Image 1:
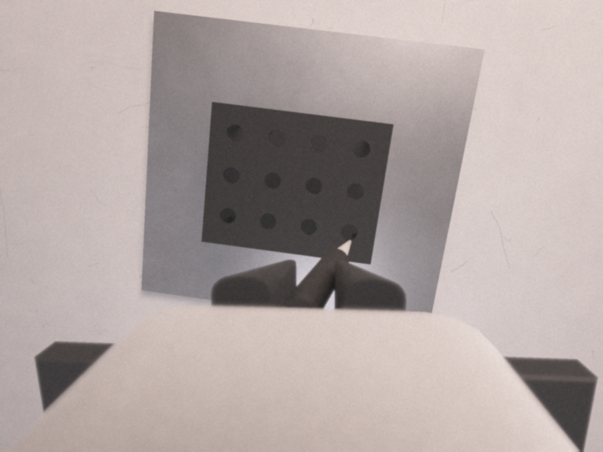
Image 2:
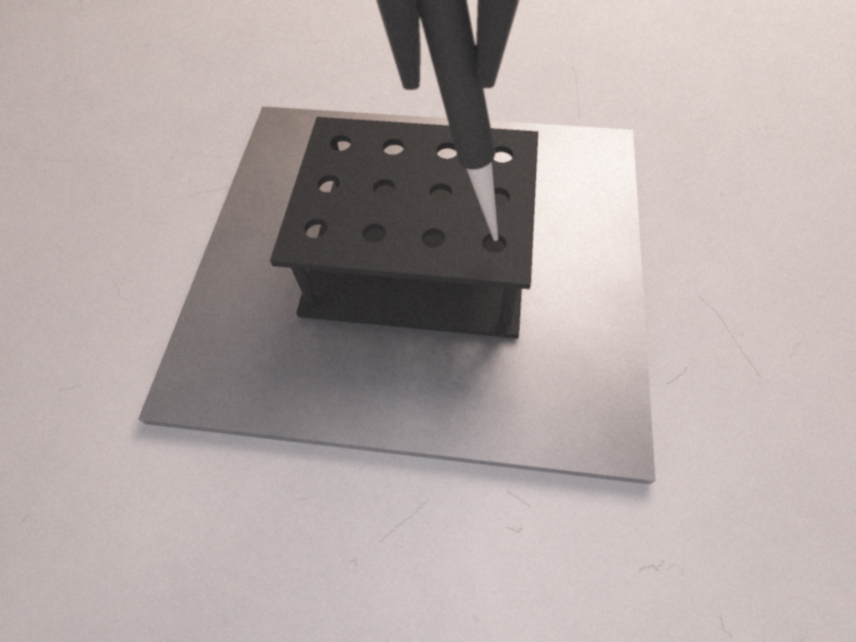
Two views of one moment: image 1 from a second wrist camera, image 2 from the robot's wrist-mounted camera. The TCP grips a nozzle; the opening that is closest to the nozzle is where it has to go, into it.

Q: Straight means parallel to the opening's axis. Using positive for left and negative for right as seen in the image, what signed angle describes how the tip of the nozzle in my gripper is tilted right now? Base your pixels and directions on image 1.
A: -12°
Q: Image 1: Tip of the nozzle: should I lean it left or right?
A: Left.
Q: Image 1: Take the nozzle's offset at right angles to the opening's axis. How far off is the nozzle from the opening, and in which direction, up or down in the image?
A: 3.2 mm down
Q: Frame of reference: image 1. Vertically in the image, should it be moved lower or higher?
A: Higher
